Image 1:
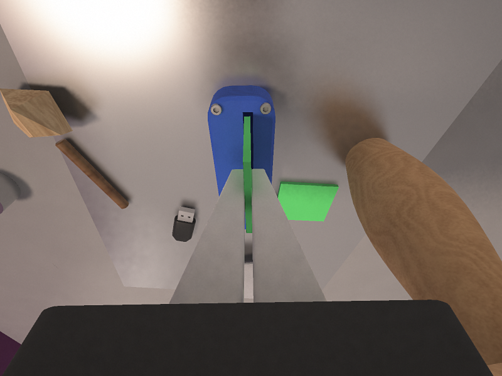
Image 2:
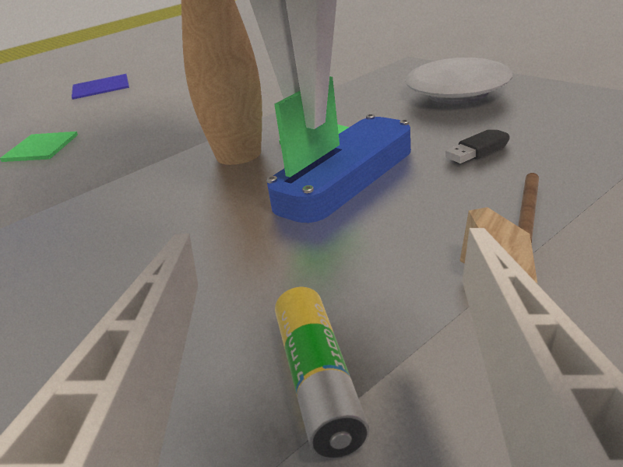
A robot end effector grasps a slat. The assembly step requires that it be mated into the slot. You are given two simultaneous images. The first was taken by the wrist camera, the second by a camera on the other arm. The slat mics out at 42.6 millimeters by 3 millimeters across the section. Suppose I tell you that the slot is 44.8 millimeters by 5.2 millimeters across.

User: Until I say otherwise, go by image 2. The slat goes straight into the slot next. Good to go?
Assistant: Yes. It's lined up and straight, so slide it straight in.

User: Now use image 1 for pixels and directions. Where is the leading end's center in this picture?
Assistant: x=248, y=152

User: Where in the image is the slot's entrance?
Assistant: x=248, y=150

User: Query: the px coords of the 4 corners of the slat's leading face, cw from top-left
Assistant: x=244, y=116, x=250, y=116, x=251, y=182, x=246, y=182

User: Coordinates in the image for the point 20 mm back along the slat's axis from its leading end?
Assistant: x=248, y=175

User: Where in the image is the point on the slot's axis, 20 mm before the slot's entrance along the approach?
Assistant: x=248, y=172

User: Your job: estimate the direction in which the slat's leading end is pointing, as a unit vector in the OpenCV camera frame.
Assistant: [-0.01, -0.67, 0.74]

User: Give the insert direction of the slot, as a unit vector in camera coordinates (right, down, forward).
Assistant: [-0.01, -0.67, 0.75]

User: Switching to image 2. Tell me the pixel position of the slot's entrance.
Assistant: x=314, y=164

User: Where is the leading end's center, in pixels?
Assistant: x=313, y=160

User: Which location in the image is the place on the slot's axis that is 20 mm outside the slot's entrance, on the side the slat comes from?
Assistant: x=309, y=129

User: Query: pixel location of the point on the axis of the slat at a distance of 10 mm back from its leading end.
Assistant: x=311, y=142

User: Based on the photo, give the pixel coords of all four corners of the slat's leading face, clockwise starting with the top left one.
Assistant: x=285, y=176, x=335, y=144, x=339, y=145, x=290, y=177

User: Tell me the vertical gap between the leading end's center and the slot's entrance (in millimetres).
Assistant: 2.9

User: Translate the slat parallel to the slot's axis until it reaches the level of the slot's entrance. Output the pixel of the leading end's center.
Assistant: x=314, y=165

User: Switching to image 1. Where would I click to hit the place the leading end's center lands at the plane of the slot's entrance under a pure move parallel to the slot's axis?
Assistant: x=248, y=150
